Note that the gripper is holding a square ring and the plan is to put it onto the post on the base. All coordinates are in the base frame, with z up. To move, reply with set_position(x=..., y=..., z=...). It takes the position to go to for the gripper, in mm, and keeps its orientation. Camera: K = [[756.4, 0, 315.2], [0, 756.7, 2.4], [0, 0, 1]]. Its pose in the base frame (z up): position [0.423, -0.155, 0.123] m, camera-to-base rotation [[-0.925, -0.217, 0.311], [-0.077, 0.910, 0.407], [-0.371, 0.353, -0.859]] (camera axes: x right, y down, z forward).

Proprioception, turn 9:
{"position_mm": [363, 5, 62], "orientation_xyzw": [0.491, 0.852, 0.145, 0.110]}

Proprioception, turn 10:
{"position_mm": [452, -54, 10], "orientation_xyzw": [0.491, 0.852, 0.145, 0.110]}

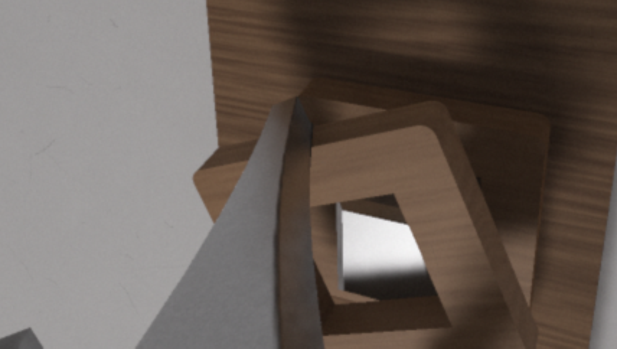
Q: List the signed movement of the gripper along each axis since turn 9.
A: [89, -59, -52]
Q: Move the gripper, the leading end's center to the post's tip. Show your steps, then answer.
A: Now at [452, -54, 10]
Move by [-5, 4, 0]
x: 452 - 5 = 447
y: -54 + 4 = -50
z: 10 + 0 = 10
=> set_position(x=447, y=-50, z=10)
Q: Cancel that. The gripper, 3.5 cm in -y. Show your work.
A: Now at [452, -54, 10]
Move by [0, -35, 0]
x: 452 + 0 = 452
y: -54 - 35 = -89
z: 10 + 0 = 10
=> set_position(x=452, y=-89, z=10)
